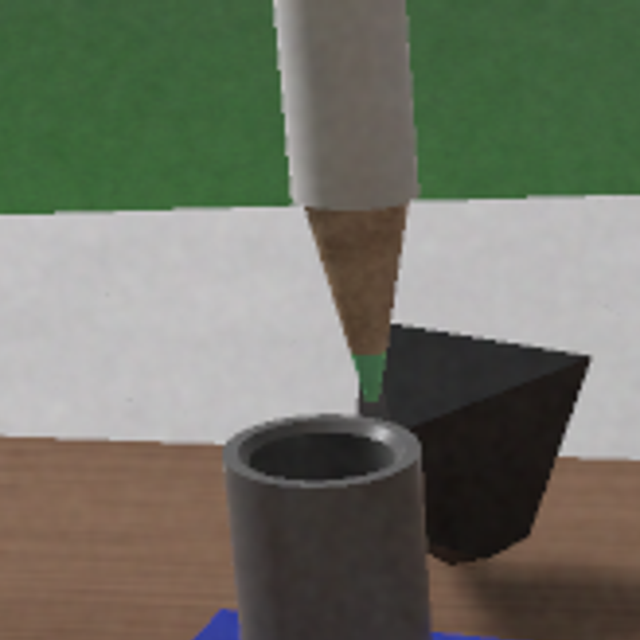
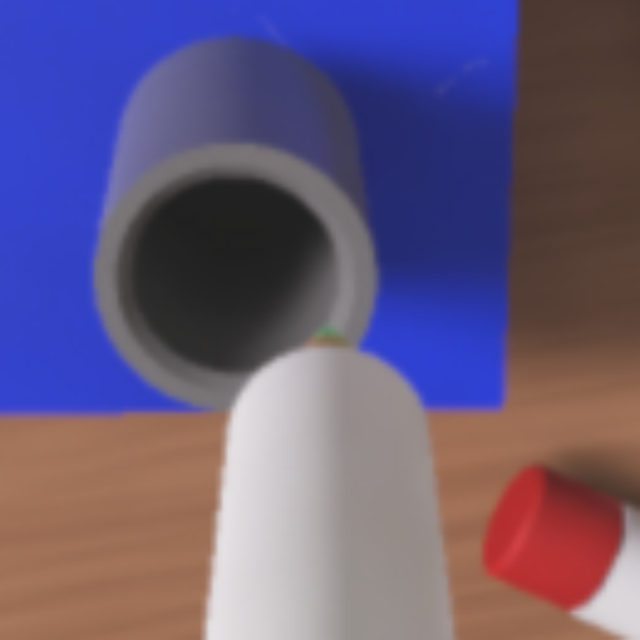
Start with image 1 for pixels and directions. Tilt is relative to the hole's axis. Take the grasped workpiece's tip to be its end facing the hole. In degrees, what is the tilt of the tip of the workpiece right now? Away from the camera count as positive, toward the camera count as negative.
-3°
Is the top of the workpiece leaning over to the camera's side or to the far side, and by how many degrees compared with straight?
To the far side, 3 degrees.
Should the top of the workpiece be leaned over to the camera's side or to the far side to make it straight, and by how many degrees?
To the camera's side, 3 degrees.
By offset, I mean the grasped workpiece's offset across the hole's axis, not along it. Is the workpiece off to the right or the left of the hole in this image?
The right
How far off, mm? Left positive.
-7.6 mm
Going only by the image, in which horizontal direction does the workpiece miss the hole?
Rightward
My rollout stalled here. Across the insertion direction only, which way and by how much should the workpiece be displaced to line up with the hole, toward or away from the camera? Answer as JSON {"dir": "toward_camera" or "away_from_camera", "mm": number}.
{"dir": "away_from_camera", "mm": 5.3}
